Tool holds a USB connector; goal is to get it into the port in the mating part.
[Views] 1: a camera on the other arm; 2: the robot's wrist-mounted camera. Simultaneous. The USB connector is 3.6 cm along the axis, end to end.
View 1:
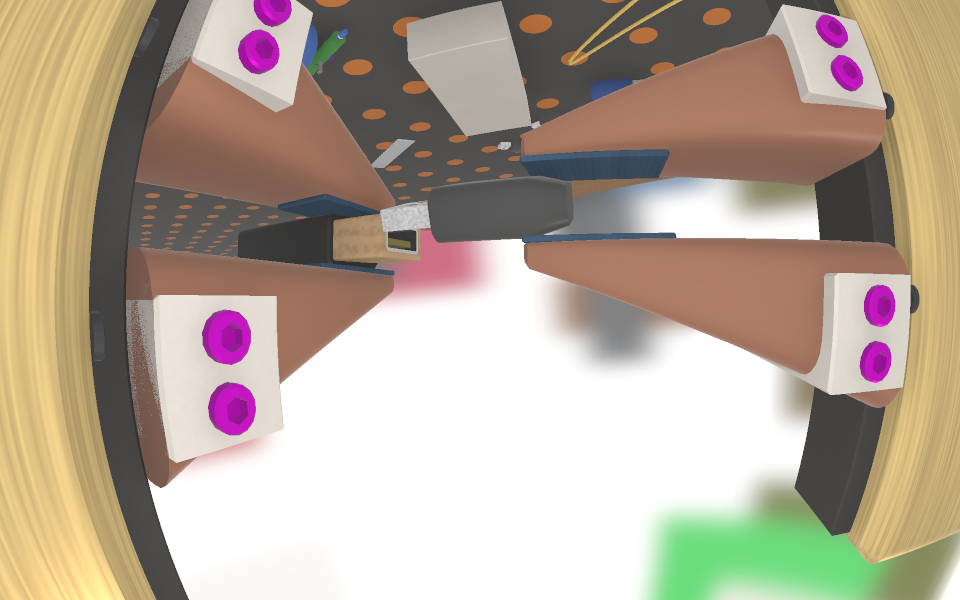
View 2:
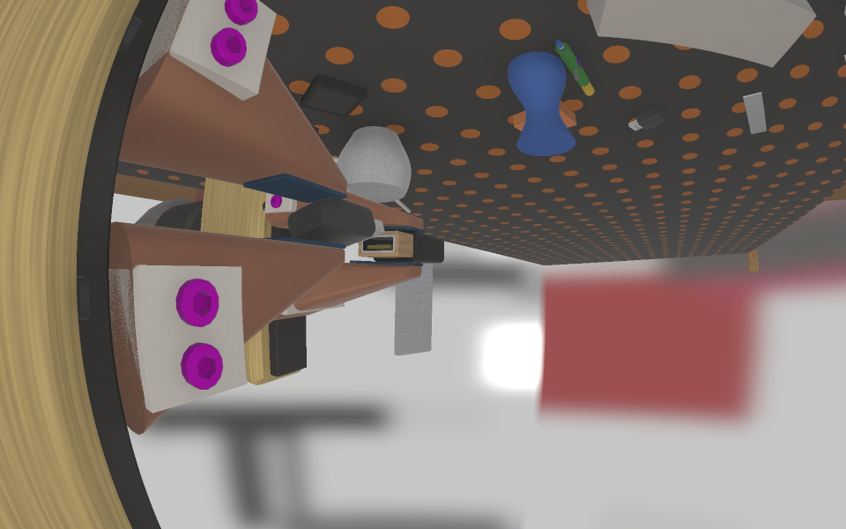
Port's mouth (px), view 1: (402, 238)
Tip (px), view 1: (395, 216)
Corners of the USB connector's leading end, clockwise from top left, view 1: (378, 210), (407, 203), (410, 222), (382, 232)
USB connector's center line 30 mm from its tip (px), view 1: (537, 204)
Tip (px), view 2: (369, 232)
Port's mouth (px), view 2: (377, 244)
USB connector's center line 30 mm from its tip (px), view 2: (318, 222)
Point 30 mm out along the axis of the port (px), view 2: (327, 236)
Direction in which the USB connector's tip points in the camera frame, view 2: [0.36, 0.02, 0.93]
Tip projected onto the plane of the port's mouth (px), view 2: (370, 232)
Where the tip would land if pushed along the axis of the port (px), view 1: (395, 216)
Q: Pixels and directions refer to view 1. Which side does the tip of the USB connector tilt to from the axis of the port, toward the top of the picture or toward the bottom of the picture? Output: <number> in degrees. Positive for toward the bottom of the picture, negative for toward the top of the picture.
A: 0
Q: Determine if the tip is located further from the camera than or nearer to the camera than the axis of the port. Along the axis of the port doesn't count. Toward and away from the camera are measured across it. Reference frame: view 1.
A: Nearer
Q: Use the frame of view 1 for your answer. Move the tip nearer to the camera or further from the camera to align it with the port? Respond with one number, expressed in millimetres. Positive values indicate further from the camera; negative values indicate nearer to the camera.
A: 2.5
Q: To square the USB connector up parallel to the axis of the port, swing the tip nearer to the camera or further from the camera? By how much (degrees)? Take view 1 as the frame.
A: 0°
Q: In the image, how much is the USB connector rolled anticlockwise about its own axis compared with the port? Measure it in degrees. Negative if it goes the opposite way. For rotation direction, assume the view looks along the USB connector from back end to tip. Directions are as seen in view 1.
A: 17
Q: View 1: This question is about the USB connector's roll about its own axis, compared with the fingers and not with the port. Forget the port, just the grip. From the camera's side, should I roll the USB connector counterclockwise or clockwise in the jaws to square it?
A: clockwise
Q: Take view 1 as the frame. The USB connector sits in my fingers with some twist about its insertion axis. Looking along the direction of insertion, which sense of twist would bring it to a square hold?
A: Clockwise
